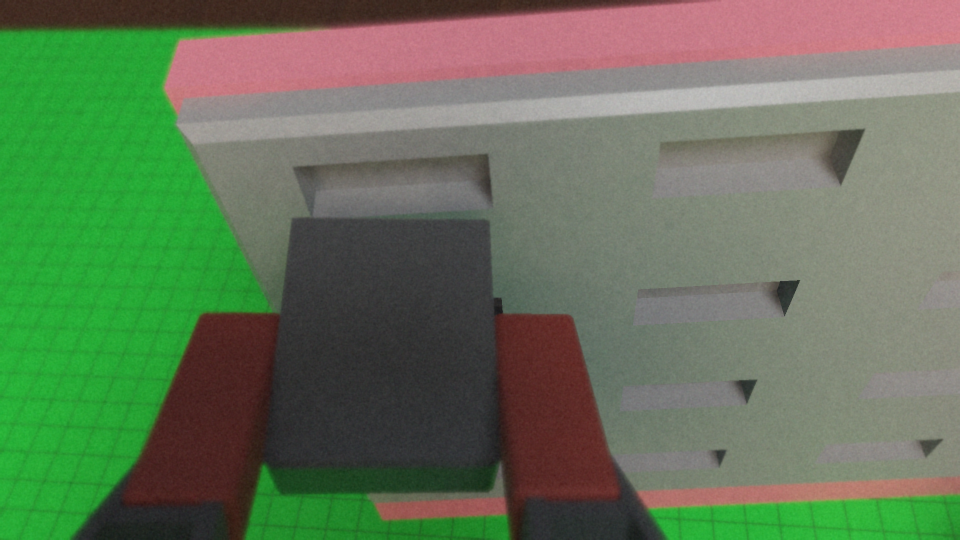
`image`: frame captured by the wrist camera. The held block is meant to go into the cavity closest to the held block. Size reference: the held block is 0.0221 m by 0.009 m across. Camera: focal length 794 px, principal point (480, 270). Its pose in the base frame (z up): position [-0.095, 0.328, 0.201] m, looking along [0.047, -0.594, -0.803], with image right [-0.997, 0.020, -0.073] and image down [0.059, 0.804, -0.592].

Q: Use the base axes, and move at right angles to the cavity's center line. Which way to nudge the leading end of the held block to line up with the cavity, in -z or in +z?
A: +z

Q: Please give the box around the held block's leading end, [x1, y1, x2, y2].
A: [297, 217, 484, 257]

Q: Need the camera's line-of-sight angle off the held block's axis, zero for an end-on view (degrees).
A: 55 deg

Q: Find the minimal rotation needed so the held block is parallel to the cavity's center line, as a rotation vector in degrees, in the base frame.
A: [4, 0, 0]

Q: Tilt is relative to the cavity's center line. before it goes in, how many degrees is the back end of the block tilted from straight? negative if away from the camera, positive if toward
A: -4°

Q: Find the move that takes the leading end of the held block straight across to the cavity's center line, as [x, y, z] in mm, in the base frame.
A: [-0.5, 0.0, 2.2]

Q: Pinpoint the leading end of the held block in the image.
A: (392, 238)

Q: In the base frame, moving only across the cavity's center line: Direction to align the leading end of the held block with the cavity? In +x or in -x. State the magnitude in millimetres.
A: -x, 1 mm

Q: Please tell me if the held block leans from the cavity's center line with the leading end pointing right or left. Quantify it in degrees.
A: left, 1 deg

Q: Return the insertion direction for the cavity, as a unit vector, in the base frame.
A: [0.00, -1.00, 0.00]

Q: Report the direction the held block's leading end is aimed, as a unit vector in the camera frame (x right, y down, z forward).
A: [-0.03, -0.84, 0.54]

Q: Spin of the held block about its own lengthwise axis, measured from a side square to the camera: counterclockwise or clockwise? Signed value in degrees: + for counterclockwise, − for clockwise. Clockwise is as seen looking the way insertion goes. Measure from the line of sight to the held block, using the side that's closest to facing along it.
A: 3

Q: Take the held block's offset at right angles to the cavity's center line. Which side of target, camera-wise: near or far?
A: Far.

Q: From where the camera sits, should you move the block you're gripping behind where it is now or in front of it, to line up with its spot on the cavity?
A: In front

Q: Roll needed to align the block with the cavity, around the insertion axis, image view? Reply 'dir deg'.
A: ccw 8

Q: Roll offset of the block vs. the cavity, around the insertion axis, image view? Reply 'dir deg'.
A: cw 8

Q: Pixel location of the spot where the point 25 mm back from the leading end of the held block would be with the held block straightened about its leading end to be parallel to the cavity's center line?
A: (381, 435)

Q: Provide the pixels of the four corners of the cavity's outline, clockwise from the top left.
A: (292, 166), (488, 153), (493, 208), (312, 219)

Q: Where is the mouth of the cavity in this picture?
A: (396, 188)

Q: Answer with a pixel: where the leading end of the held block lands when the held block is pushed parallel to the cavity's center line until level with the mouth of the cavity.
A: (394, 200)

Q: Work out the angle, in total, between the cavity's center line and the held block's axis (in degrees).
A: 4 deg
